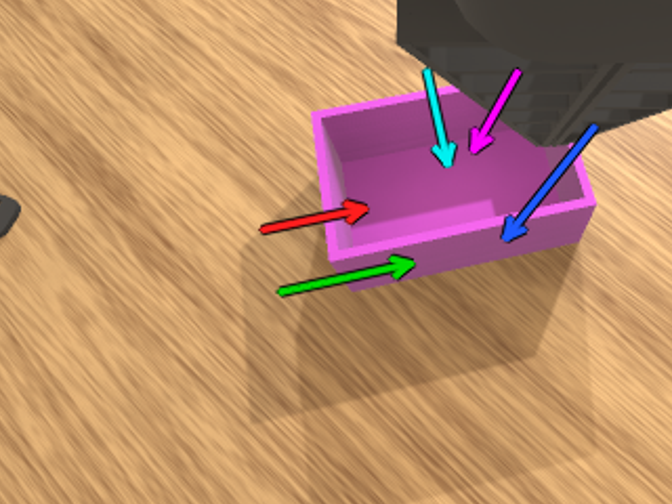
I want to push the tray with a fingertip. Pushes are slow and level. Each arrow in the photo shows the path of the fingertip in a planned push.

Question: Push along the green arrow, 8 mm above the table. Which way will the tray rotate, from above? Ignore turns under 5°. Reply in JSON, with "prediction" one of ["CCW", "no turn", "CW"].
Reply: {"prediction": "CCW"}
